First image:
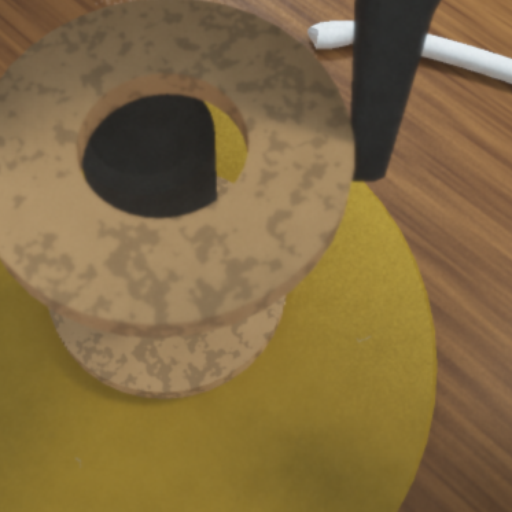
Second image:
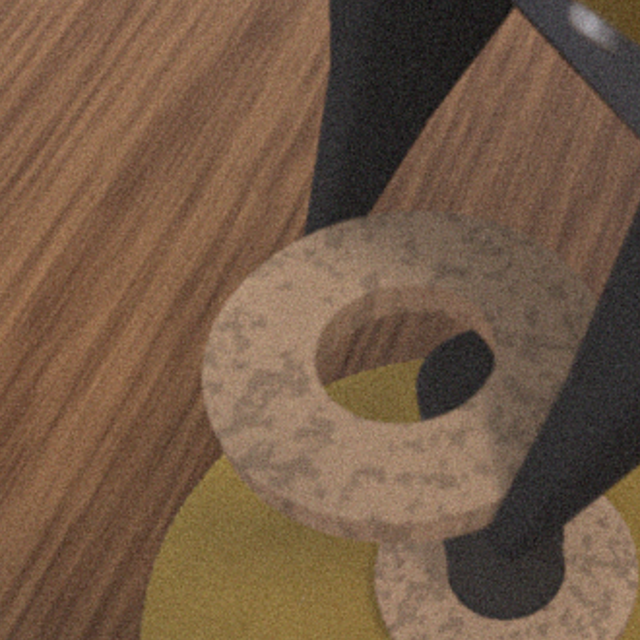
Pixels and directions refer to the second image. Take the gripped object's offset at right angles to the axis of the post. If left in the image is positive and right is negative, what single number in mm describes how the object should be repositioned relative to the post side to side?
-10.0 mm
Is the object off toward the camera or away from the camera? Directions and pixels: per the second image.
toward the camera
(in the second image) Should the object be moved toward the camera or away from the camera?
away from the camera
